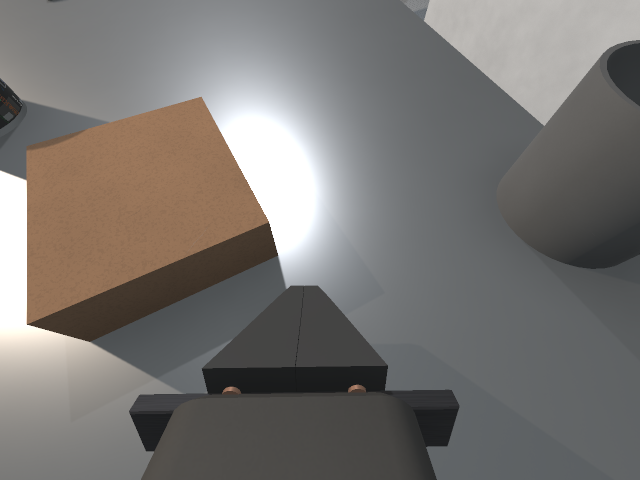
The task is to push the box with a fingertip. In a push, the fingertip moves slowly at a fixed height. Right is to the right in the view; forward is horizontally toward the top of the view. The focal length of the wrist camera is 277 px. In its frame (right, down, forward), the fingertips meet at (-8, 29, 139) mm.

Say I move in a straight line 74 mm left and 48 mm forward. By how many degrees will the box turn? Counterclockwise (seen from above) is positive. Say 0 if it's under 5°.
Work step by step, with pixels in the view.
The push goes from (304, 298) to (182, 218).
In the view, it goes mostly left.
The center of mass is at (153, 201). Projected to the push's height, it's at (148, 195).
The push's line passes through the center of mass.
Pushing left, through the center of mass, slides it with almost no turn.
Answer: 0

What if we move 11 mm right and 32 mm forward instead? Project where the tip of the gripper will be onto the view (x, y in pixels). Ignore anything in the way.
(325, 243)

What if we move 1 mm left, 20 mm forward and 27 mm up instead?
(301, 235)

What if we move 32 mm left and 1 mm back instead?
(239, 300)

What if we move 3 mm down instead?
(304, 300)

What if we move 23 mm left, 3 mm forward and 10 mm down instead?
(262, 298)

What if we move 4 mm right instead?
(311, 298)
